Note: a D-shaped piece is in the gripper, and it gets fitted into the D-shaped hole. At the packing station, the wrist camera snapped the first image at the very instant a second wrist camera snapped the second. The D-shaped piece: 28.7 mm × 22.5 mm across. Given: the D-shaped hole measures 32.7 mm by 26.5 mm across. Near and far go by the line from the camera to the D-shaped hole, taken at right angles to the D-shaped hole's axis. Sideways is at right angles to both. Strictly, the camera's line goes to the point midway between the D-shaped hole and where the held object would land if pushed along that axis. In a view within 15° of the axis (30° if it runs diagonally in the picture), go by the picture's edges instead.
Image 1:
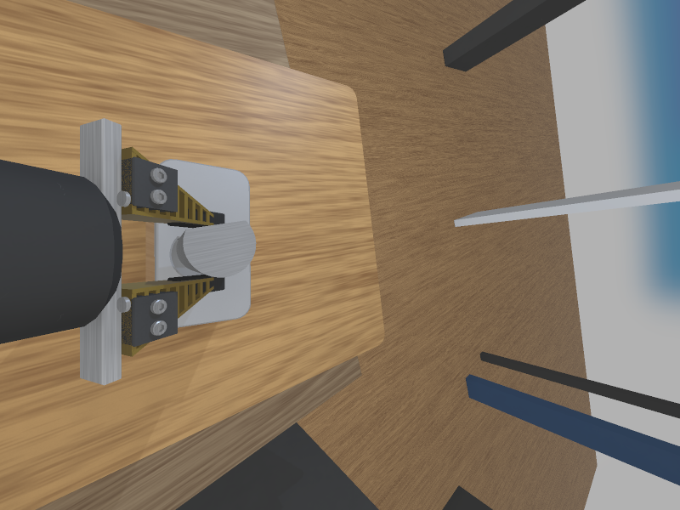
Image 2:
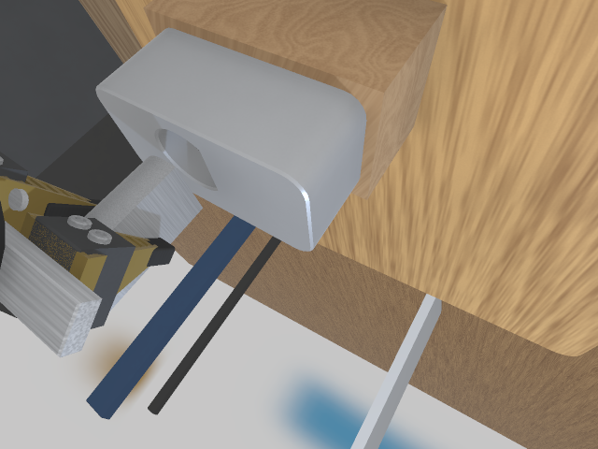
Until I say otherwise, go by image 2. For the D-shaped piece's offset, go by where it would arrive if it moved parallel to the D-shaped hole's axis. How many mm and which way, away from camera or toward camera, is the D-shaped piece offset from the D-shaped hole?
2.3 mm toward the camera.
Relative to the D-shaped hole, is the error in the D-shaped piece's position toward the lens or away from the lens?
Toward the lens
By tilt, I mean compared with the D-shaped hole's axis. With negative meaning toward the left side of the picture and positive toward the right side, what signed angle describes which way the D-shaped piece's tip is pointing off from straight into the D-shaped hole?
+2°
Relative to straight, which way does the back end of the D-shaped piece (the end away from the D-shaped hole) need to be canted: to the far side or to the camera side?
Far side
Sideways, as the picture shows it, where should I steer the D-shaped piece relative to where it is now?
Further left
